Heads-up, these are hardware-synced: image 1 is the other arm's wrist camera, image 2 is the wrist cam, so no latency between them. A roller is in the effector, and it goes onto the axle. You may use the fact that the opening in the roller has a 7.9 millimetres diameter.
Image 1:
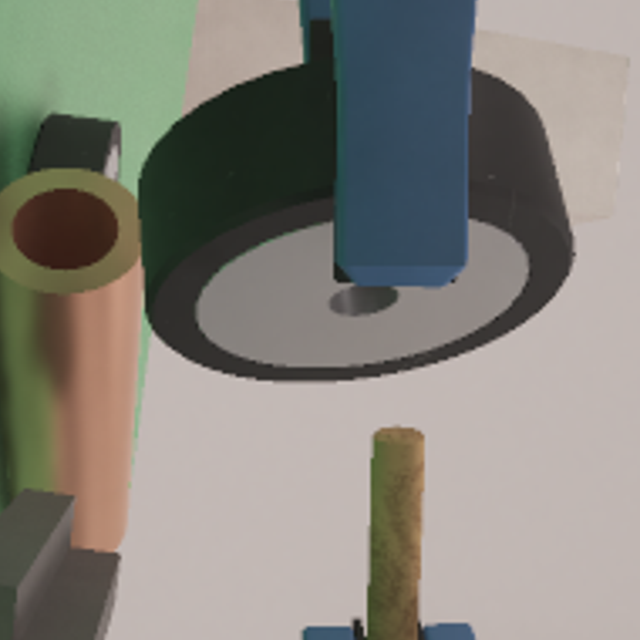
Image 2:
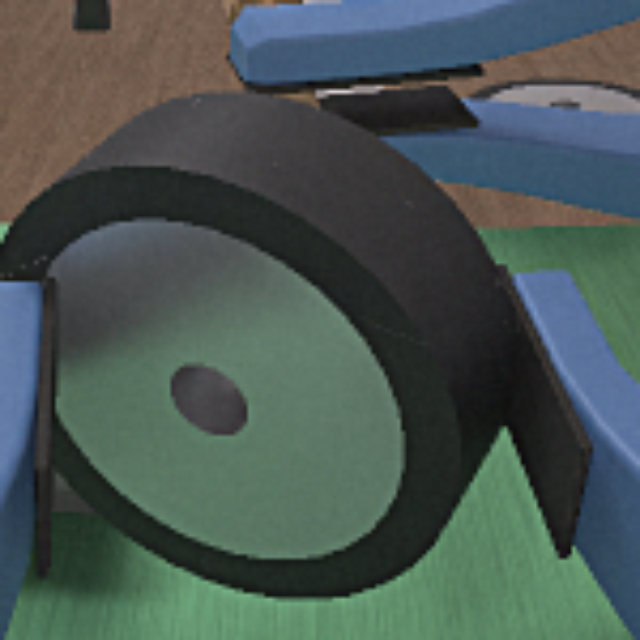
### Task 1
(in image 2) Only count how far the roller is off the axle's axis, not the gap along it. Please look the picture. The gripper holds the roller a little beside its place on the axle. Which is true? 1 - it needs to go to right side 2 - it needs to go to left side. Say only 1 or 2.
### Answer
1

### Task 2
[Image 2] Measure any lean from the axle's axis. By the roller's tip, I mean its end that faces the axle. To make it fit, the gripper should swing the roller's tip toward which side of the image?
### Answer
Left

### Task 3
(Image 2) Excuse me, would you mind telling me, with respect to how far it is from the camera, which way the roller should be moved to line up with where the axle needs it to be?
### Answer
Nearer the camera

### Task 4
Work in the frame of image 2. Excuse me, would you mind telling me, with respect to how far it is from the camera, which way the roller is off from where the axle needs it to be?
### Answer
Too far from the camera

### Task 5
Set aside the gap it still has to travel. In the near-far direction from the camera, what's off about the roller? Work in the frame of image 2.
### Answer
It's too far from the camera.
